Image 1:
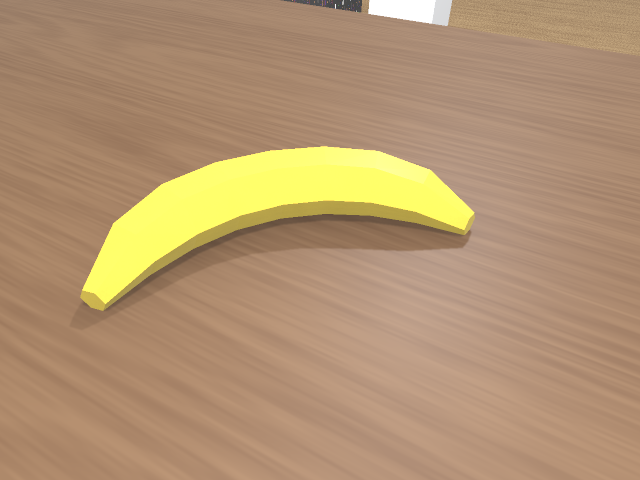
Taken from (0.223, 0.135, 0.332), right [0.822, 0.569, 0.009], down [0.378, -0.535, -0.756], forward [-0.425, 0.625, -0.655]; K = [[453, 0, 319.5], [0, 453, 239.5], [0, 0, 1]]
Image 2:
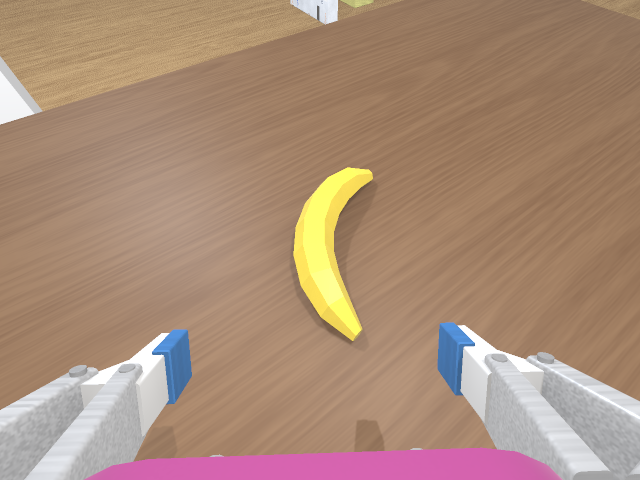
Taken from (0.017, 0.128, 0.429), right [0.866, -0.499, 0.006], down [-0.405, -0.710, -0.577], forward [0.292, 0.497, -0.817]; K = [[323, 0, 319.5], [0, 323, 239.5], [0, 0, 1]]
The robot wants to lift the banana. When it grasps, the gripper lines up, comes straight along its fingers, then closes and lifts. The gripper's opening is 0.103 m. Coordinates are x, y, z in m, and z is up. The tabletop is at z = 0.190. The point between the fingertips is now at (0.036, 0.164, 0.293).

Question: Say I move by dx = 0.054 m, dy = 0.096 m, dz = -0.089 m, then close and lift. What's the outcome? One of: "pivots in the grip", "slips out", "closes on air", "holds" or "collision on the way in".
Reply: holds

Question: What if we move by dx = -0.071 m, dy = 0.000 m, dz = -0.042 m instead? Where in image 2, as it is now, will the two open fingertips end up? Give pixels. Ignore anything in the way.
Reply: (66, 459) and (293, 451)

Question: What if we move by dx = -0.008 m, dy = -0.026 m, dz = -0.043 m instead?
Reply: (218, 436) and (433, 429)

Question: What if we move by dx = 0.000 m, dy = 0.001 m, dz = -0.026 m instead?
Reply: (207, 367) and (420, 361)

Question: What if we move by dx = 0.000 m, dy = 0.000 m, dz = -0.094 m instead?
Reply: (237, 395) and (394, 390)
